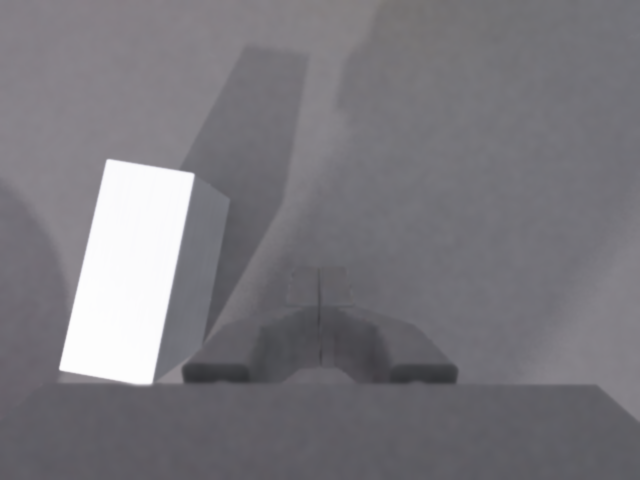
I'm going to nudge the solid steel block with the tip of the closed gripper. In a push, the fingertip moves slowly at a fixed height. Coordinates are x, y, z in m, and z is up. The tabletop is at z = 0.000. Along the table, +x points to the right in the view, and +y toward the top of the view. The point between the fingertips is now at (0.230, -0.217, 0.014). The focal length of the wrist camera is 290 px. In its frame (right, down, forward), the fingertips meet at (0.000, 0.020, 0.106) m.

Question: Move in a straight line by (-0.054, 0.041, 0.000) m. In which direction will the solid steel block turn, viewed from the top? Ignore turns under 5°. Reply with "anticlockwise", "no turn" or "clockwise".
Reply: anticlockwise

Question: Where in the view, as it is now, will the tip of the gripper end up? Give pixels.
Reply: (177, 184)

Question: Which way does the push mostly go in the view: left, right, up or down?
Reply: left

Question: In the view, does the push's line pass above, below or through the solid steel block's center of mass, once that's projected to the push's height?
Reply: Above it
